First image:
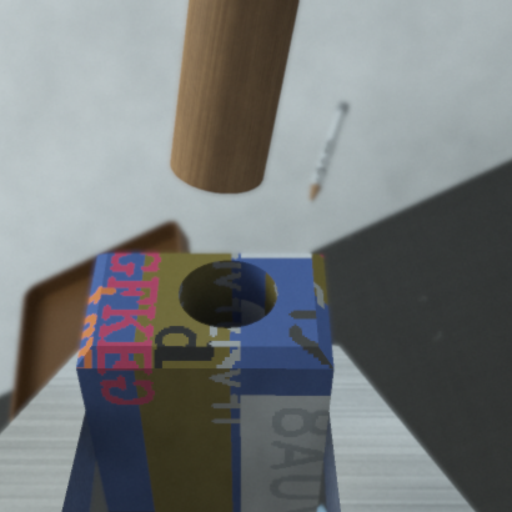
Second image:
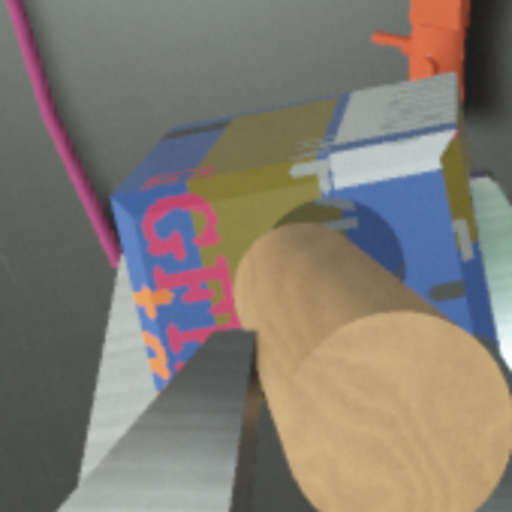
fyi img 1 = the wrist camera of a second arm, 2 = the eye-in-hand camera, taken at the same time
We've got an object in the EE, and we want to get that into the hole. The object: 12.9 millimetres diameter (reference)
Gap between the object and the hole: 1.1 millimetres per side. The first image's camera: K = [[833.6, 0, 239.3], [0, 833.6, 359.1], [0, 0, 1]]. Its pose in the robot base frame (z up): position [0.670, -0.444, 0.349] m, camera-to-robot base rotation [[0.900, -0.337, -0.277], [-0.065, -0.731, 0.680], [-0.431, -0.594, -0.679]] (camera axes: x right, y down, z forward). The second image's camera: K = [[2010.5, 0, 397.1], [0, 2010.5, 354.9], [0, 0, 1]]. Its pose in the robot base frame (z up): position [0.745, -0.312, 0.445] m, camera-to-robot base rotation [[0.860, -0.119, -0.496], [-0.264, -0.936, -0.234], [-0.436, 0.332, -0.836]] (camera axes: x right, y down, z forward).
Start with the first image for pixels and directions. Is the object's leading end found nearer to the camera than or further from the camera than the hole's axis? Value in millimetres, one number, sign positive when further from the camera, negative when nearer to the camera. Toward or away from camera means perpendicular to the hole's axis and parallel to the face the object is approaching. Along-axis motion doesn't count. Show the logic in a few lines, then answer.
The first image: leading end at [217, 168], hole at [228, 292]
The second image: leading end at [302, 291], hole at [332, 268]
Let g be the gap along the axis, d the offset away from the first image's camera, and s the offset to the right in the first image
s ≈ -1.1 mm
In the first image it looks 16.8 mm out along the axis: 0.73 g + 0.68 d = 16.8
In the second image it looks 2.8 mm out along the axis: 0.22 g - 0.86 d - 0.46 s = 2.8
Solving: g = 20.6 mm, d = 2.6 mm
Answer: 2.6

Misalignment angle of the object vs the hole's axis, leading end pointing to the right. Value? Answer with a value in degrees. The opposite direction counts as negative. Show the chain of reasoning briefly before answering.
Leading end at [217, 168]
10 mm back along its center line: [228, 99]
If it were straight, that would be at [215, 102]
The difference has a component of 13.1 px to the right
At about 7.88 px/mm, that's 13.1 / 7.88 = 1.7 mm
Its tail end leans asin(1.7 / 10) = 10° that way, so its leading end points to the left
Answer: -10

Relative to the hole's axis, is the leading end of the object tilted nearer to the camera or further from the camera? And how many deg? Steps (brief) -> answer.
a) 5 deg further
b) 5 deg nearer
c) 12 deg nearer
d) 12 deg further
Leading end at [217, 168]
10 mm back along its center line: [228, 99]
If it were straight, that would be at [215, 102]
The difference has a component of 3.9 px further from the camera
At about 4.15 px/mm, that's 3.9 / 4.15 = 0.9 mm
Its tail end leans asin(0.9 / 10) = 5° that way, so its leading end points nearer to the camera
Answer: b
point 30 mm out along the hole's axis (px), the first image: [224, 116]
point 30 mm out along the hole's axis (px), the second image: [313, 340]
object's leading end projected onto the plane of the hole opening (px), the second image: [316, 246]
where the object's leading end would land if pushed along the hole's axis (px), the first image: [220, 281]

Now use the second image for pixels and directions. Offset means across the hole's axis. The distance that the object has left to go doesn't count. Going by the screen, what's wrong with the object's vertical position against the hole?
It's high

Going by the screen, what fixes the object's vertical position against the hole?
Bring it lower

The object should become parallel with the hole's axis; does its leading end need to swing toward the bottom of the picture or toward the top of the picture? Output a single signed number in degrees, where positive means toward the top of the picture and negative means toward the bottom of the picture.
7
